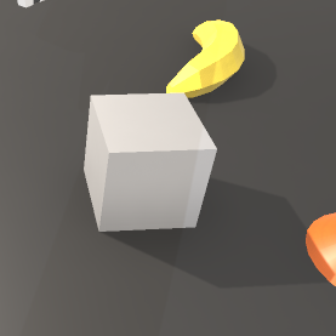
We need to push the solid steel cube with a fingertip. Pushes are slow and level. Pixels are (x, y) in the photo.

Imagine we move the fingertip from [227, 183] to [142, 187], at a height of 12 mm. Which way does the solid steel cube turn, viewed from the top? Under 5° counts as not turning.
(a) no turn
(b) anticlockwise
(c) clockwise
c
